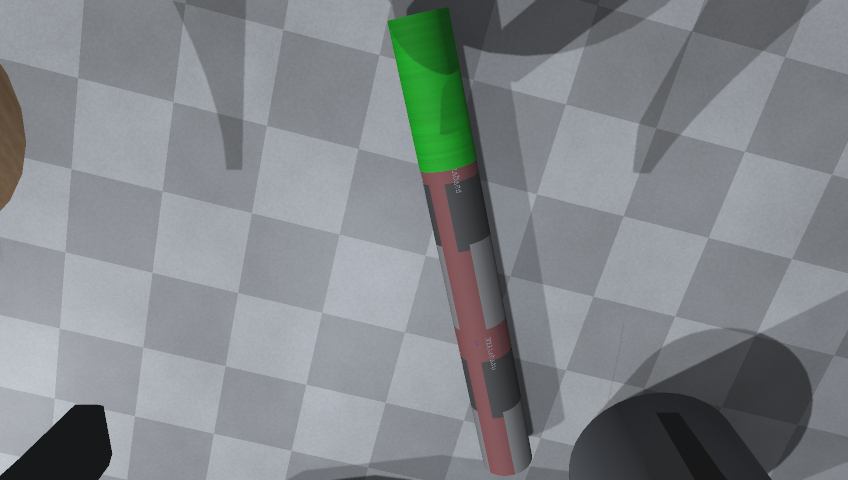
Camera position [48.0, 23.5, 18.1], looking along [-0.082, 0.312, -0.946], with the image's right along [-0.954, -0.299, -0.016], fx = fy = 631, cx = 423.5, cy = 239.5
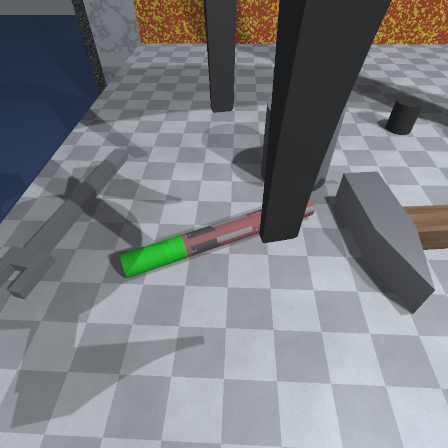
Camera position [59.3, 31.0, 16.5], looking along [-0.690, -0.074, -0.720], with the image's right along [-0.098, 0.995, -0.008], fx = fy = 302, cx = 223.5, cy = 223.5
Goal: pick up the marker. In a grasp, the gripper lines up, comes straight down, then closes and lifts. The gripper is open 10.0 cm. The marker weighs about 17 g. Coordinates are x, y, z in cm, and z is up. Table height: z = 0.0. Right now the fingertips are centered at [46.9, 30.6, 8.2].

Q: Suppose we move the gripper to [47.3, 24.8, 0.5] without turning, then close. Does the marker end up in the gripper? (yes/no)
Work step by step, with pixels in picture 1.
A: Open fingertips: [262, 78] and [631, 81]
Their height above the table: 0.5 cm
Way in: clear.
The fingers overlap it by 1.1 cm from their tips.
Width at the pads: 1.8 cm
Once gripped, the pads press on it head-on.
Weight: about 17 g
Center of mass: [467, 261], 5.3 cm horizontally from the middle of where it's gripped
The pads can hold that.
Answer: yes
